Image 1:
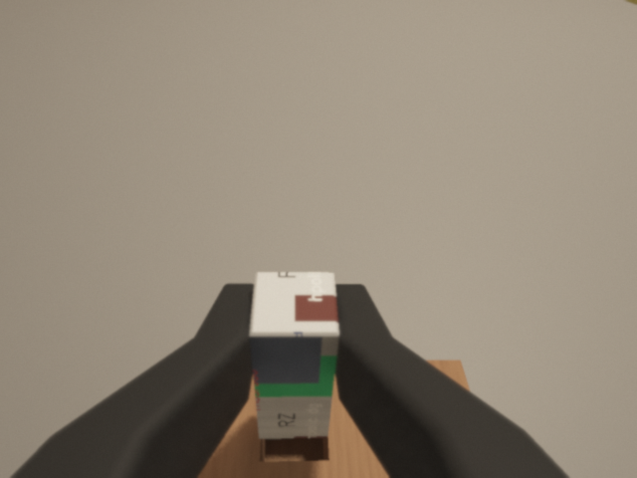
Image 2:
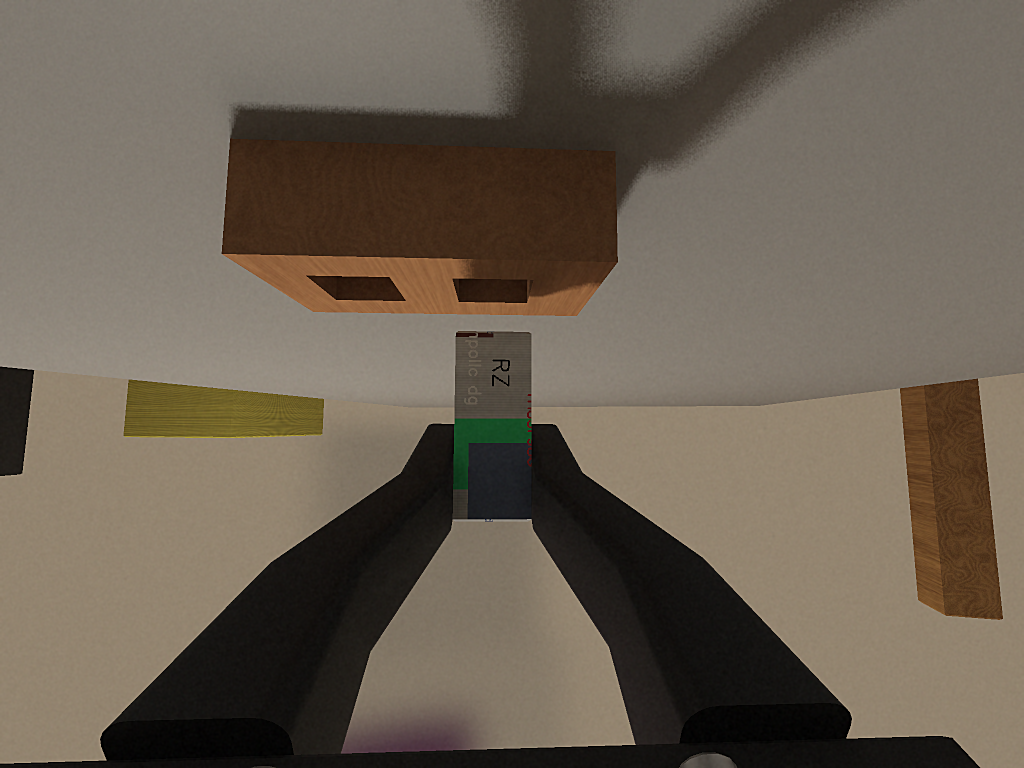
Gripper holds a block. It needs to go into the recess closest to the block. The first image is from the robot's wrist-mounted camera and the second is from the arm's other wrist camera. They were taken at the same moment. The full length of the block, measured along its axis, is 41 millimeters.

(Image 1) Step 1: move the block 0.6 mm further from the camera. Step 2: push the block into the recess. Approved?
Yes. It's already straight, so go ahead.
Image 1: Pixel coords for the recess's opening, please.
(294, 427)
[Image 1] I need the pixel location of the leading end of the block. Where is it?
(293, 407)
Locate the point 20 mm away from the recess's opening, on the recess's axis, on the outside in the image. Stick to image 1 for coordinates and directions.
(295, 387)
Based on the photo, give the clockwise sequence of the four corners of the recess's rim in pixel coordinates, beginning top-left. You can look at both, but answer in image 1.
(263, 397), (326, 397), (329, 460), (259, 461)
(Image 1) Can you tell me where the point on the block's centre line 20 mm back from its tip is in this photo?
(294, 362)
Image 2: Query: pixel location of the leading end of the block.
(493, 338)
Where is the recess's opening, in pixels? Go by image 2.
(493, 291)
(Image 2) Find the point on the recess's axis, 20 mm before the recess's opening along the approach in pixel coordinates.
(492, 372)
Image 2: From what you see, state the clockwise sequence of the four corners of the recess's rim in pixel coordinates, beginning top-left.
(452, 278), (533, 279), (527, 303), (458, 301)
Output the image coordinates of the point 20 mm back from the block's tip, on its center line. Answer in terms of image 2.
(493, 421)
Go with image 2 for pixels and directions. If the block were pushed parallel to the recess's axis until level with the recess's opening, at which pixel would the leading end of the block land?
(494, 291)
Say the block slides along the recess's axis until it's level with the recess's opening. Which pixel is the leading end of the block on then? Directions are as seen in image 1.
(293, 429)
